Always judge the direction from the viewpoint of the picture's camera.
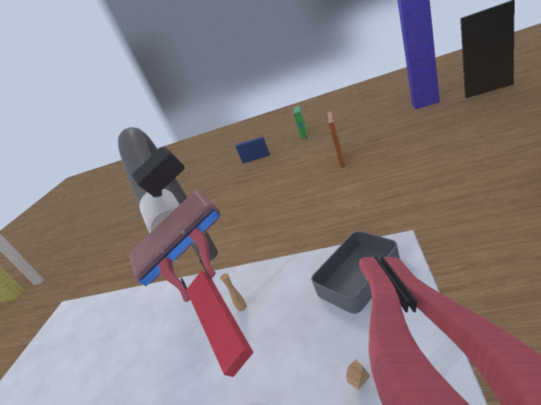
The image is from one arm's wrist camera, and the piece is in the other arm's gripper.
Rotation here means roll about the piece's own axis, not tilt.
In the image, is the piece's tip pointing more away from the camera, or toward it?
toward

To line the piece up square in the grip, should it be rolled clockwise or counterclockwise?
clockwise
